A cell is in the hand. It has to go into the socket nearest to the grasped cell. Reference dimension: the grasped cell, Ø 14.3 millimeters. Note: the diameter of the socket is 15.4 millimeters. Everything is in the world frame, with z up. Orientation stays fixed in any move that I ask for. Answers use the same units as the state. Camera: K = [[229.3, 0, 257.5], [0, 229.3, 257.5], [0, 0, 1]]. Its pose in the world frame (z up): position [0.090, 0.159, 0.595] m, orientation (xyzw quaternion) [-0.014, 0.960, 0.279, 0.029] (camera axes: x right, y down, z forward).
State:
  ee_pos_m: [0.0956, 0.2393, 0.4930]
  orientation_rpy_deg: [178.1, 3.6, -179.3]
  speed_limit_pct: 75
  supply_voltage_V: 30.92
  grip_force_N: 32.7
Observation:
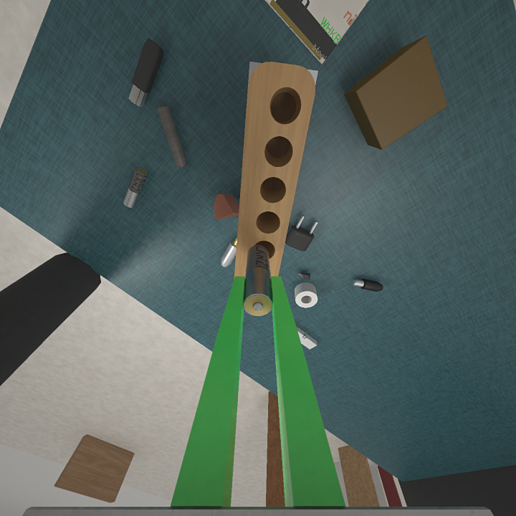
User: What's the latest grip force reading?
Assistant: 32.7 N

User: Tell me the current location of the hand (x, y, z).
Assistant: [0.0956, 0.2393, 0.4930]

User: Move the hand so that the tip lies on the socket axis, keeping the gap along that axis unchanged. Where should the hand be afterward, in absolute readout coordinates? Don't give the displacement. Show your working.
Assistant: Now at [0.0956, 0.2393, 0.4930]
Move by [-0.0038, 0.0001, 0.0000]
x: 0.0956 - 0.0038 = 0.0918
y: 0.2393 + 0.0001 = 0.2394
z: 0.4930 + 0.0000 = 0.4930
Answer: [0.0918, 0.2394, 0.4930]
